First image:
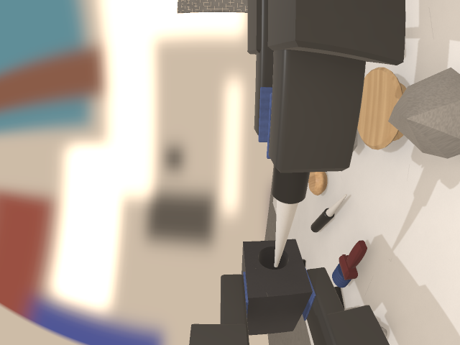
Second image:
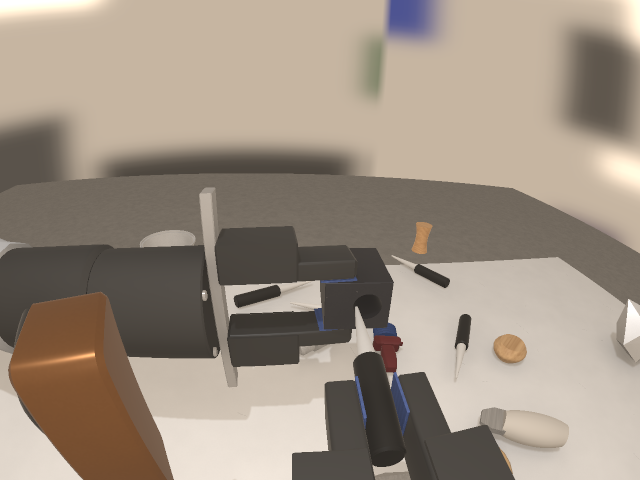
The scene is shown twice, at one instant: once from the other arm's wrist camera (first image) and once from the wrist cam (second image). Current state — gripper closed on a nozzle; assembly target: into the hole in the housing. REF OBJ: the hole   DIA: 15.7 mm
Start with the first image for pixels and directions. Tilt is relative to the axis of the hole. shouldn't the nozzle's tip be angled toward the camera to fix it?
yes
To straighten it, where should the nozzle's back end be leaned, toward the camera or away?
It should be leaned away from the camera.
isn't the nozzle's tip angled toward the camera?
no
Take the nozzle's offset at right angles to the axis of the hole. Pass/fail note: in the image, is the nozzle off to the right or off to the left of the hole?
Off to the right
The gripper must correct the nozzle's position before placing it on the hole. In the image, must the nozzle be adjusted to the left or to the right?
To the left
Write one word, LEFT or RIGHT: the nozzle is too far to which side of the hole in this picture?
RIGHT
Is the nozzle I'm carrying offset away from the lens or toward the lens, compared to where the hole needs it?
It's offset toward the lens.
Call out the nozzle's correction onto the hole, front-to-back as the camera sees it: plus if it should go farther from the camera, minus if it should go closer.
+5.7 mm
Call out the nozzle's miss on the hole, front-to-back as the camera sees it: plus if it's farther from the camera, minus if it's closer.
-5.7 mm
